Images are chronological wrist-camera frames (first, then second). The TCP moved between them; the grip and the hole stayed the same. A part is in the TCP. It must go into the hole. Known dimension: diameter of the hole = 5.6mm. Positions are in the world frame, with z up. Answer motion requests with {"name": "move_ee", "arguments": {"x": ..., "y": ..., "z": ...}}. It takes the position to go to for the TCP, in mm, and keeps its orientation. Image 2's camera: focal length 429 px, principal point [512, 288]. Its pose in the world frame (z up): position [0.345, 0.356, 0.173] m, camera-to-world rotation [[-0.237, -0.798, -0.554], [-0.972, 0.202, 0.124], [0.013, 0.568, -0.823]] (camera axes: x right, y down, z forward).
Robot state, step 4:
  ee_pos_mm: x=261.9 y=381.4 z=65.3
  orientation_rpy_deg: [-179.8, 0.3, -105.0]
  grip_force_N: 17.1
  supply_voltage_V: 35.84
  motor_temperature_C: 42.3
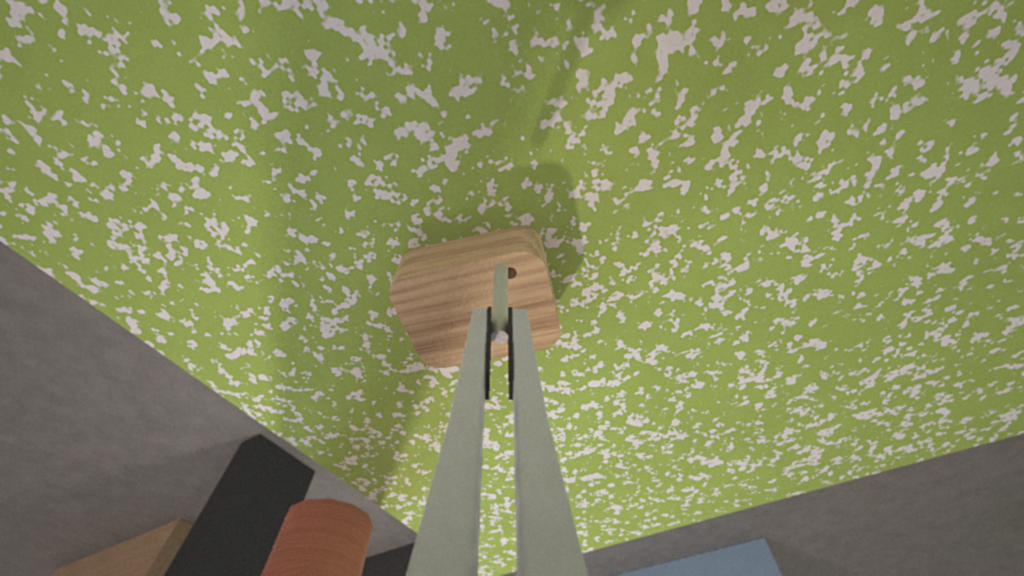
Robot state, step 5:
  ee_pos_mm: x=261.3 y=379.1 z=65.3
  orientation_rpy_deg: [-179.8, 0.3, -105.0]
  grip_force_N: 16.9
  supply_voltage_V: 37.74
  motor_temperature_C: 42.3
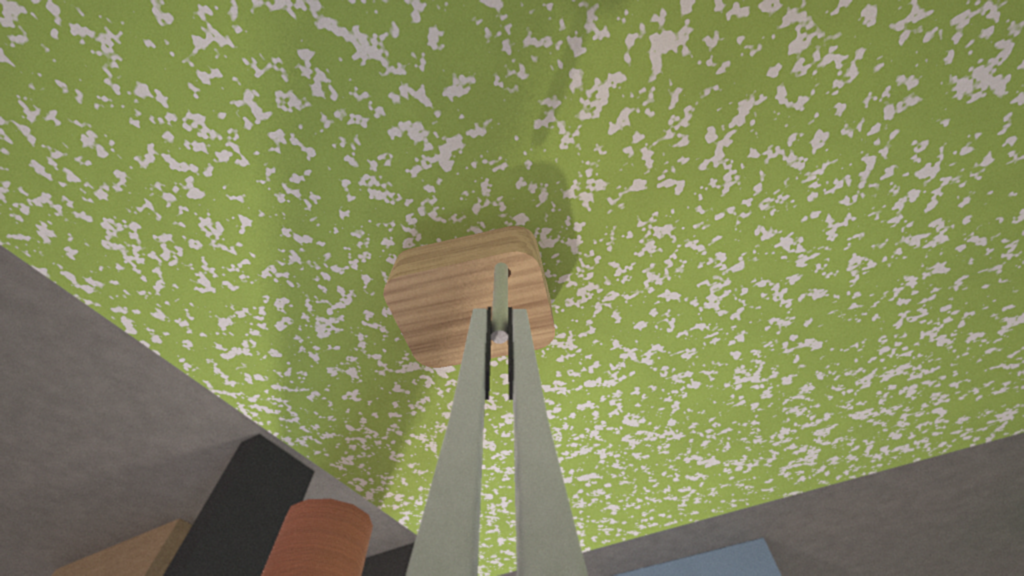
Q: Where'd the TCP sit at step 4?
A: x=261.9 y=381.4 z=65.3
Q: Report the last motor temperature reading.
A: 42.3 C
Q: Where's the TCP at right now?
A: x=261.3 y=379.1 z=65.3
